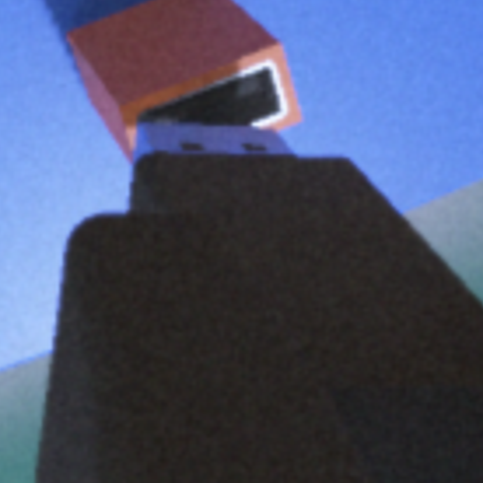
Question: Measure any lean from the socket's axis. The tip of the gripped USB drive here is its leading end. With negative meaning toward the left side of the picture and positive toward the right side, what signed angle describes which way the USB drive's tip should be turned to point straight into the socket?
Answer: -2°

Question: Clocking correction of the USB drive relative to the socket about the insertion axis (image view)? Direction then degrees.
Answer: CCW 23 deg

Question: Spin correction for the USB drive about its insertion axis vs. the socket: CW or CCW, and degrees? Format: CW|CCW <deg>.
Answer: CCW 23

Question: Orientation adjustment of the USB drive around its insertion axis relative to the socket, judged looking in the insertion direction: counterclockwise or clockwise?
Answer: counterclockwise

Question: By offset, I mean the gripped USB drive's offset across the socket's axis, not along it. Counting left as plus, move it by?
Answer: -2 mm

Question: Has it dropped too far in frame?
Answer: Yes
